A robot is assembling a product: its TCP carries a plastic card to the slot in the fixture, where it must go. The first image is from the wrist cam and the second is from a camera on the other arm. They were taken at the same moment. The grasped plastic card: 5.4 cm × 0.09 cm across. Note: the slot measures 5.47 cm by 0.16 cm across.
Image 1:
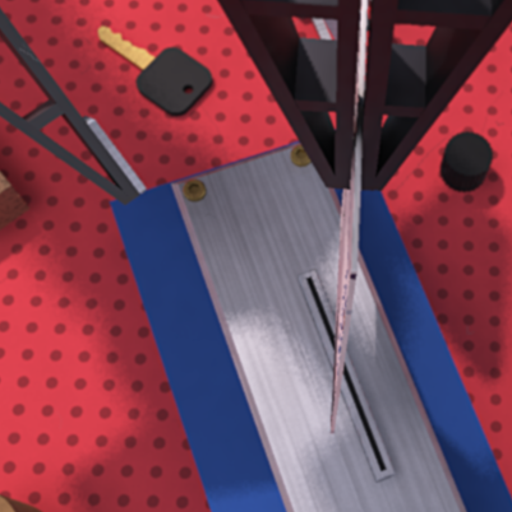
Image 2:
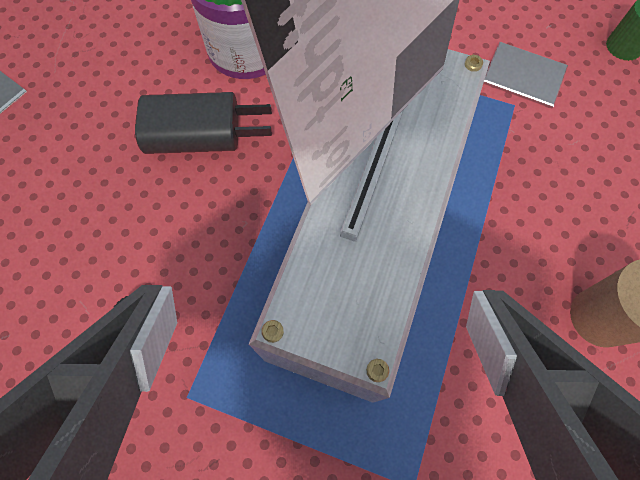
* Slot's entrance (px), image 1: (345, 370)
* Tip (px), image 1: (337, 322)
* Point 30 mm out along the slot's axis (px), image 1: (347, 343)
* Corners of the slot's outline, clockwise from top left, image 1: (306, 280), (312, 278), (385, 466), (379, 469)
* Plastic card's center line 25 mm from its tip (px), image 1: (342, 278)
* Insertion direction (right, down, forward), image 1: [-0.07, 0.31, 0.95]
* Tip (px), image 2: (377, 134)
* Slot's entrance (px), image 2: (378, 154)
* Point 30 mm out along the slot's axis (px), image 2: (391, 94)
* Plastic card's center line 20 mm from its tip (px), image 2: (379, 90)
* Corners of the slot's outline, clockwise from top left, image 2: (399, 89), (404, 91), (353, 227), (348, 225)
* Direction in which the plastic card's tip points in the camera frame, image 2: [0.10, 0.29, 0.95]
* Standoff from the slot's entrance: 2.2 cm
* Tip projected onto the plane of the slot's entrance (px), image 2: (369, 173)
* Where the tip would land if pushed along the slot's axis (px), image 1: (336, 344)

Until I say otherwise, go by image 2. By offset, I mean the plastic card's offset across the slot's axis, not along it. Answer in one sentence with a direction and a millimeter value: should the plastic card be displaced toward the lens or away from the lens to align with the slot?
It should be displaced 7 mm away from the lens.

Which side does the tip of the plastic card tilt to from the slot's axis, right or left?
Right

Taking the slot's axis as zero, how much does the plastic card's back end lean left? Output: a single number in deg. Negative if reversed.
4.7

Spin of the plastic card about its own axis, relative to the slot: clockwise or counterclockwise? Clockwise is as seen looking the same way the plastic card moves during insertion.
Clockwise

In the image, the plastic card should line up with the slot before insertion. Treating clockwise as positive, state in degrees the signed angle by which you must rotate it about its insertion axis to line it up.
-23.4°

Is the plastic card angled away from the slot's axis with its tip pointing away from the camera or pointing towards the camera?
Away

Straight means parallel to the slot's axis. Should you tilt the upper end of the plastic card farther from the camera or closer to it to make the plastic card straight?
farther

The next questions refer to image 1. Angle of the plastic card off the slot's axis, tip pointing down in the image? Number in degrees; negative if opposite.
6.7

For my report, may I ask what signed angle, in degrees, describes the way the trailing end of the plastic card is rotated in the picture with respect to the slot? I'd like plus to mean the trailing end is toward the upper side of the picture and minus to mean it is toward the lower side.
+6.7°
